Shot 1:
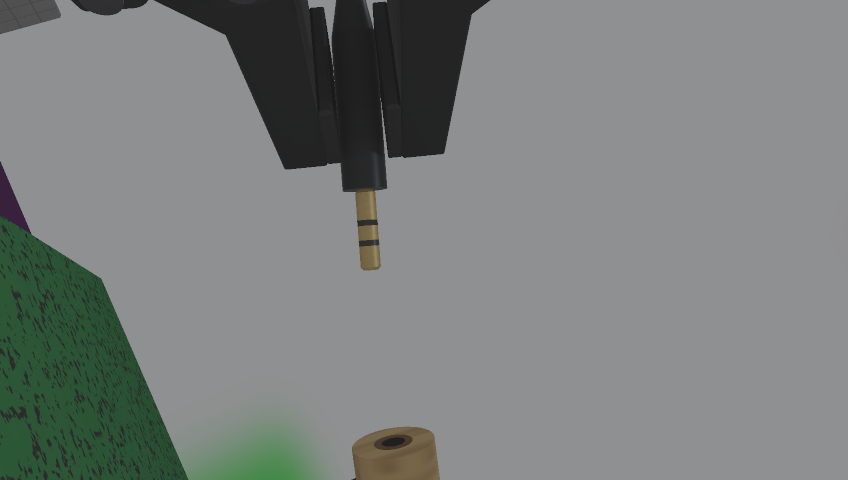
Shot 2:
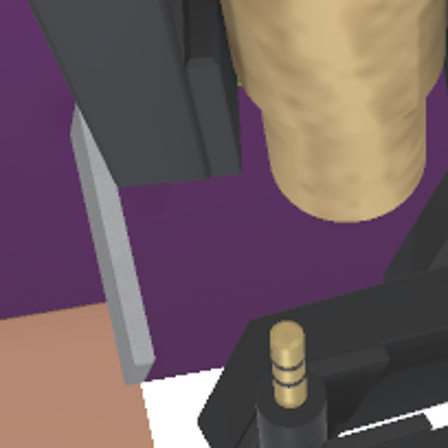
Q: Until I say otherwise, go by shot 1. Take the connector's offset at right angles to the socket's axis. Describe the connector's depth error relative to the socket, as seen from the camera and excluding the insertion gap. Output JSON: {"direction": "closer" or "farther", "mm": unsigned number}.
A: {"direction": "farther", "mm": 8.6}
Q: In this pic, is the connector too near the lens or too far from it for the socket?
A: Too far
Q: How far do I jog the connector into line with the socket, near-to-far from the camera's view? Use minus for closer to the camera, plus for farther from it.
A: -8.6 mm
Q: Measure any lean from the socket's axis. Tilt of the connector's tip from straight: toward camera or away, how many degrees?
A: Toward, 4.7°
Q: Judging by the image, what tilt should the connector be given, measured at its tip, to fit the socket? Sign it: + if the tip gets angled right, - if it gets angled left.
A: 3.2°
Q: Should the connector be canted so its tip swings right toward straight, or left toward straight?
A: Right
